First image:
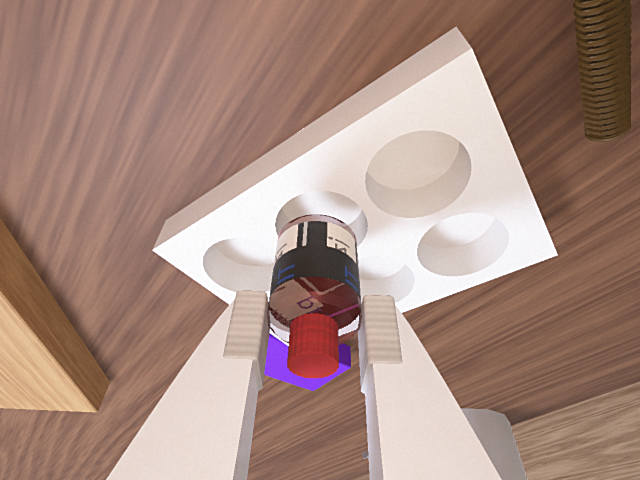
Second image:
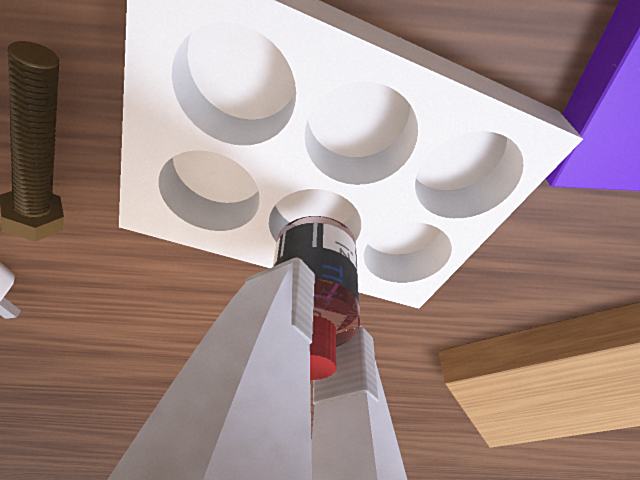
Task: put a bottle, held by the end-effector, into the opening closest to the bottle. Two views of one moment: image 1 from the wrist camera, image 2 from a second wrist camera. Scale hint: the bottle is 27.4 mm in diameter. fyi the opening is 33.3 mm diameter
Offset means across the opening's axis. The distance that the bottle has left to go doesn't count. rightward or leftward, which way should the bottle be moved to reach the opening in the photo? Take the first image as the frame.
rightward

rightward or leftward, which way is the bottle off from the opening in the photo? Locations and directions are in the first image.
leftward

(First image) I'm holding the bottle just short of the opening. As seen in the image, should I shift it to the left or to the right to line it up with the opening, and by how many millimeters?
To the right, 1 mm
